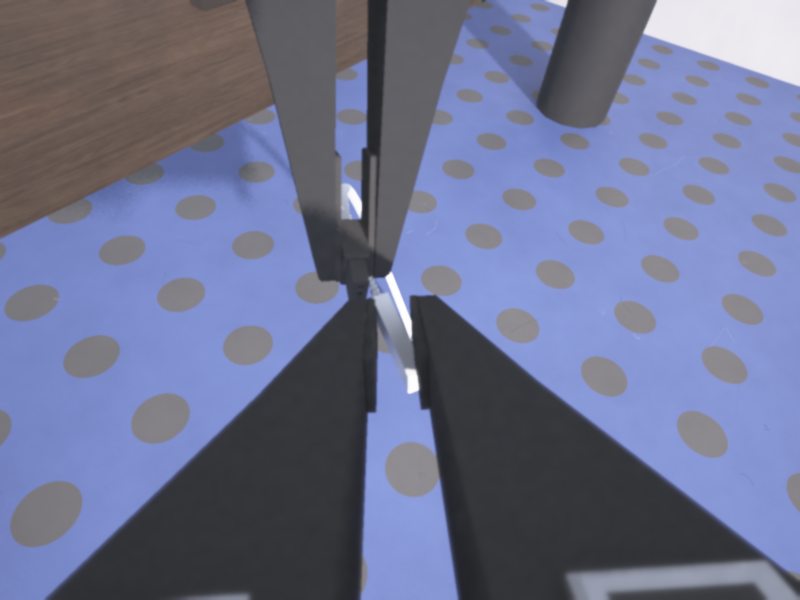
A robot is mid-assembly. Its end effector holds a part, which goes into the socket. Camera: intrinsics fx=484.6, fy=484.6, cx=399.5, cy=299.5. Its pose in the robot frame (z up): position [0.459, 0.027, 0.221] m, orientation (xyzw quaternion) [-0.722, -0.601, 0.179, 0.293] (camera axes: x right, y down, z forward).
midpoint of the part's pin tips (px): (371, 284)
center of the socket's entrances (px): (359, 293)
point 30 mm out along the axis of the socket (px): (377, 386)
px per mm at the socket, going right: 3.4
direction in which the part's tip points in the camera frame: [-0.39, -0.80, 0.46]
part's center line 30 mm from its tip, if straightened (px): (391, 378)

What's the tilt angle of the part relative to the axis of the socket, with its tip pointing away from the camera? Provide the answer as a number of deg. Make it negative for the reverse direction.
-2.9

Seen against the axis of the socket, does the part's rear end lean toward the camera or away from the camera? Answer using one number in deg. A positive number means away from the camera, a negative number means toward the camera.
2.9

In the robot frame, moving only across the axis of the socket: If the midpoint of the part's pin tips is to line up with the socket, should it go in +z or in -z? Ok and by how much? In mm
-z, 4.9 mm

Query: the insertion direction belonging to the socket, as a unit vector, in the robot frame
[-0.99, 0.00, 0.11]

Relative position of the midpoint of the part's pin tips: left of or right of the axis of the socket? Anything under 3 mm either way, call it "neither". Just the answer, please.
right

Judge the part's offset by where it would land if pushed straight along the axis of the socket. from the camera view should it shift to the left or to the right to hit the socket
to the left

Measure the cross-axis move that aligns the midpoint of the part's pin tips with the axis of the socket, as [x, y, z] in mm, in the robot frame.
[-0.5, -3.2, -4.9]

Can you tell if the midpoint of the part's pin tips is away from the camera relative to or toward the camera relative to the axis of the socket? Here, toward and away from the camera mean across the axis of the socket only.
toward

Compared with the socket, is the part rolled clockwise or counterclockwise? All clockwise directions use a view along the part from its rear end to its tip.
counterclockwise

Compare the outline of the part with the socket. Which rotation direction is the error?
Counterclockwise

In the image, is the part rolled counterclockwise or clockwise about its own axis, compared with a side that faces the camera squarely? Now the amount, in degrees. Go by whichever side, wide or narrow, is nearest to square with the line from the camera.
clockwise, 9.8 degrees

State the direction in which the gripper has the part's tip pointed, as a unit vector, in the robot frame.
[-0.97, -0.20, 0.12]
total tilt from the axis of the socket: 11.4 degrees
